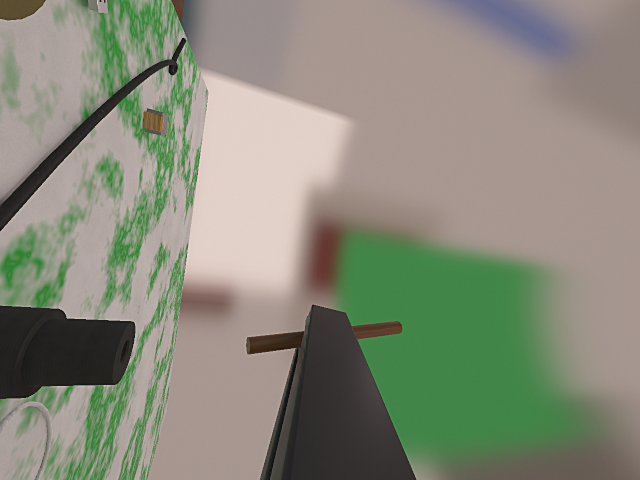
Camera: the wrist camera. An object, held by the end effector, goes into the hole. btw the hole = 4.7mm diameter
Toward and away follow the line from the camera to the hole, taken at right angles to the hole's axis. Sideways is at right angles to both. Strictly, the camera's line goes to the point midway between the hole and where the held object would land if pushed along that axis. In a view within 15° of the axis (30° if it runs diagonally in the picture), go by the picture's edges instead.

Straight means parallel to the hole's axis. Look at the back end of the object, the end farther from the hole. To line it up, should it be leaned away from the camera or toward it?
Toward it

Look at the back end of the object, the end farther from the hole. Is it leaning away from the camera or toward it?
Away

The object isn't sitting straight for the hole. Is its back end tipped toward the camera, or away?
Away

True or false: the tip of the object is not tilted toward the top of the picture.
True

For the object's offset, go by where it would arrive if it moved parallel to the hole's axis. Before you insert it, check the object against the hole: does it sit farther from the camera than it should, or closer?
Closer

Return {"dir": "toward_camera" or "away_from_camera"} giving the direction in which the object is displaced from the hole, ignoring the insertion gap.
{"dir": "toward_camera"}

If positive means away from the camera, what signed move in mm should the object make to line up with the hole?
+3.4 mm

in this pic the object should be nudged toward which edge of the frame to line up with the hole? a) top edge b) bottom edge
b

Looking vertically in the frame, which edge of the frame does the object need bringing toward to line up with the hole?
The bottom edge

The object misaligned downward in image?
No
